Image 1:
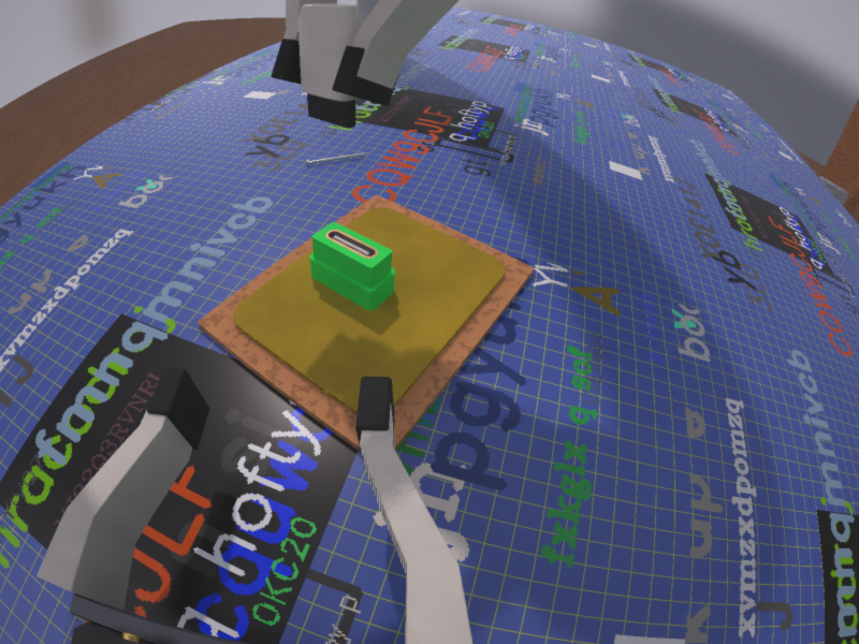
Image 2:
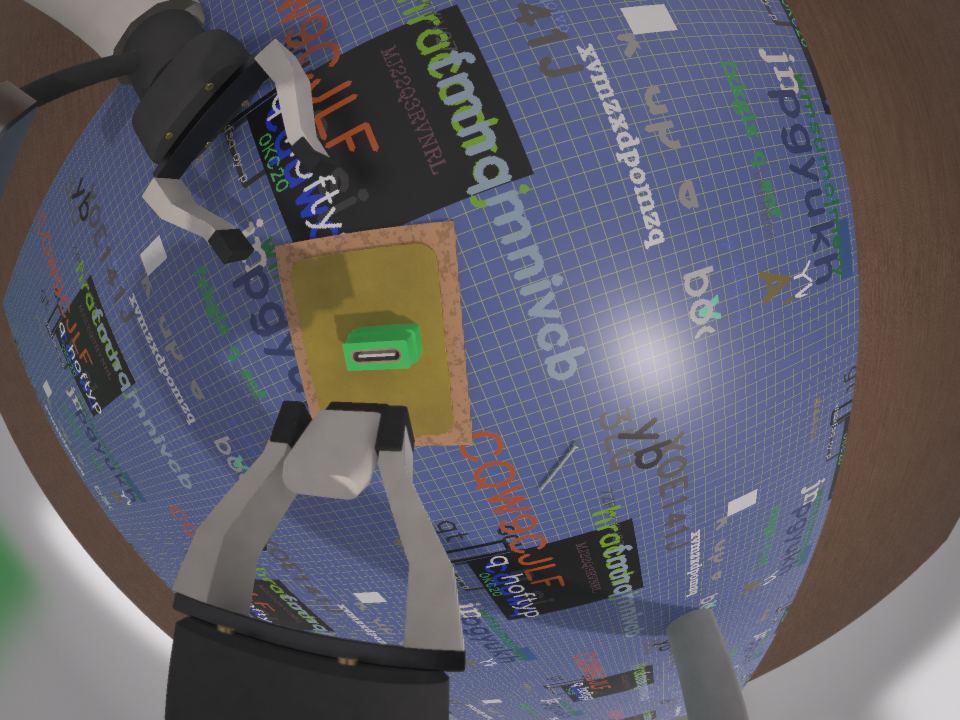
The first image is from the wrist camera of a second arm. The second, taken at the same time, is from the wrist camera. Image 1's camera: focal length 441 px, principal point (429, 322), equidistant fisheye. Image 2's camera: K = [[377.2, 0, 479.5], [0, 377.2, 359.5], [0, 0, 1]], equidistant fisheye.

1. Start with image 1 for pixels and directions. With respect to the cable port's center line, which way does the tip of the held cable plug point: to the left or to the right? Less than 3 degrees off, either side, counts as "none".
none

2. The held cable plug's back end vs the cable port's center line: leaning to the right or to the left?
left

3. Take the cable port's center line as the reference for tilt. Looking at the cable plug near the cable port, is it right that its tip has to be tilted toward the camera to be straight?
No

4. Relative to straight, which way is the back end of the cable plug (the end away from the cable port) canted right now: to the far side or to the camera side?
Far side

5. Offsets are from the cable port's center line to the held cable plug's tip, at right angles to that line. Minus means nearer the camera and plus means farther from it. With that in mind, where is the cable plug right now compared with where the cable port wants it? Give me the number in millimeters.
+7.8 mm

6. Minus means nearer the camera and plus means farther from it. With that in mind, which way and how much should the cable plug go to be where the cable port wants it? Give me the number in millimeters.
-7.8 mm

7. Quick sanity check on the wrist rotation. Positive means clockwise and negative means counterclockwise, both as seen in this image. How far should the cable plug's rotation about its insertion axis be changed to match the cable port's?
-5°

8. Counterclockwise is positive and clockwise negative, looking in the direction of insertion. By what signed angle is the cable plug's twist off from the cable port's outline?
-5°
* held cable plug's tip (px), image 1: (331, 120)
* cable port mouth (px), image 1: (351, 243)
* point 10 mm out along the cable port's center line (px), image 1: (350, 226)
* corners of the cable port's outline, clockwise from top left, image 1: (325, 235), (334, 229), (377, 251), (369, 258)
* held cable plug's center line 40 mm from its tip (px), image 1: (328, 24)
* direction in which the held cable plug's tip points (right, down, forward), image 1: [-0.07, 0.70, 0.71]
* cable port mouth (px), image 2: (375, 355)
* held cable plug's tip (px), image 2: (359, 407)
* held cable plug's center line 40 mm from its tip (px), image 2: (327, 469)
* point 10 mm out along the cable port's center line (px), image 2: (370, 362)
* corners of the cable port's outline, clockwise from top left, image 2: (352, 352), (398, 349), (400, 359), (354, 362)
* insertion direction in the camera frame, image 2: [0.05, -0.37, 0.93]
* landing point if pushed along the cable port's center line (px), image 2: (395, 355)
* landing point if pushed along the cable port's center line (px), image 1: (334, 234)

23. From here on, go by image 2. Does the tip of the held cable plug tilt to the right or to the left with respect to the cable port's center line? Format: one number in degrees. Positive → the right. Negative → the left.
-3

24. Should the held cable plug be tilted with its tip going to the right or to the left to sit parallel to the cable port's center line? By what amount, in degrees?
right, 3 degrees
